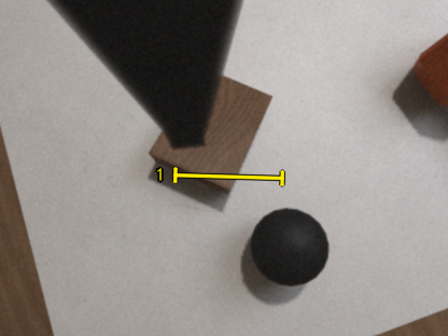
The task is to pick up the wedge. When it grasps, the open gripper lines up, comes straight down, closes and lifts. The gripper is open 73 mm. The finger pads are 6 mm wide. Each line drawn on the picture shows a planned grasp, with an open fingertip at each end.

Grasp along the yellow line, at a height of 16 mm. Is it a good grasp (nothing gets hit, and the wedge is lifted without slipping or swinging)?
No
